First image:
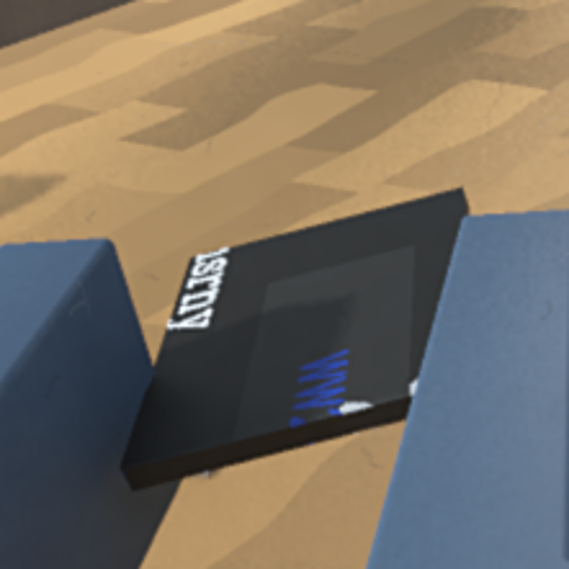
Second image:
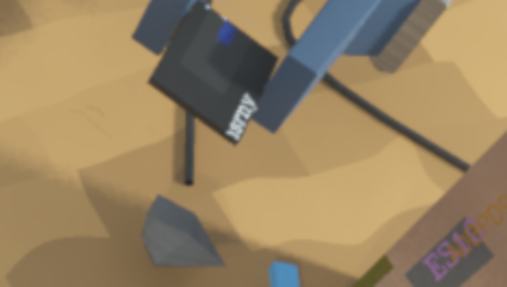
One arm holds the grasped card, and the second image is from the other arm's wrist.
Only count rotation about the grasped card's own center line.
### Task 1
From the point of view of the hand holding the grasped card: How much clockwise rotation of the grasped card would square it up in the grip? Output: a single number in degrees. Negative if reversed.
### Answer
9
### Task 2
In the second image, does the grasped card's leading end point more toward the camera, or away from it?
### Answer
Toward
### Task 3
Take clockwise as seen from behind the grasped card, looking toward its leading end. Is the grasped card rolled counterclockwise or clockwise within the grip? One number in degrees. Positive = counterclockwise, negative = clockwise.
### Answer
9
